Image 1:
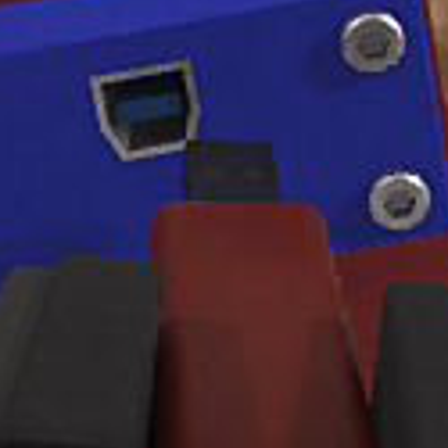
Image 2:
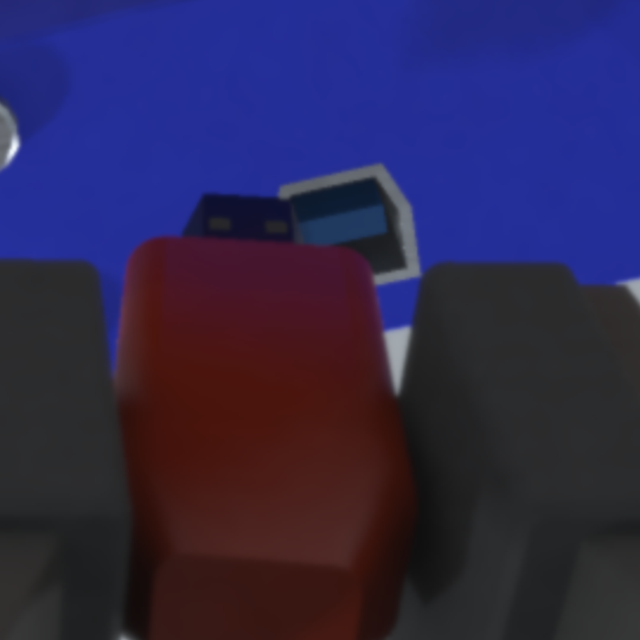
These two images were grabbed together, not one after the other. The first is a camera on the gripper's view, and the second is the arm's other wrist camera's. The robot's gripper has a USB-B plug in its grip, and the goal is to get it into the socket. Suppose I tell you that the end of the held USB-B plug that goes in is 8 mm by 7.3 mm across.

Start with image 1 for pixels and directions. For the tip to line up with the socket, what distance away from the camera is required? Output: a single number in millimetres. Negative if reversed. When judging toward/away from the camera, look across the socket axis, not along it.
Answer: -2
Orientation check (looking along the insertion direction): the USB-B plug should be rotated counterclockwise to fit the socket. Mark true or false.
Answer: True
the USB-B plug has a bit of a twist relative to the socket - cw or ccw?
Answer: cw
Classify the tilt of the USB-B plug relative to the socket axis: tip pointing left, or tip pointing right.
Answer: left
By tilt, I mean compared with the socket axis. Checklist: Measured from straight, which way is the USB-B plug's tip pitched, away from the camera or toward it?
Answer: The tip is pitched 5° toward the camera.
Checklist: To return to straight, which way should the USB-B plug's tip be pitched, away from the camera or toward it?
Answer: The tip should be pitched 5° away from the camera.
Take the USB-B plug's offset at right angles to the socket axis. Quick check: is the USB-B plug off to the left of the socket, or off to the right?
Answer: It's off to the right.
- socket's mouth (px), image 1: x=148, y=111
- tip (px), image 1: x=224, y=173
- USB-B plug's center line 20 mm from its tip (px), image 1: x=242, y=316
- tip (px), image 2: x=241, y=246
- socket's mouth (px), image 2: x=340, y=233
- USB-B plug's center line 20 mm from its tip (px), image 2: x=245, y=376
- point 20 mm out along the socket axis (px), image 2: x=383, y=381
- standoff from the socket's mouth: 7 mm
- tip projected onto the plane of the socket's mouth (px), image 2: x=232, y=199
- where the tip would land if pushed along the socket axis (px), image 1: x=225, y=139
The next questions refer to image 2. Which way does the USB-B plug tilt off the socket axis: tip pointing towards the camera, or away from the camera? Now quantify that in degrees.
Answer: 7° away
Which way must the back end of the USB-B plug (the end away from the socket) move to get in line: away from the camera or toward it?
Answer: Away from the camera
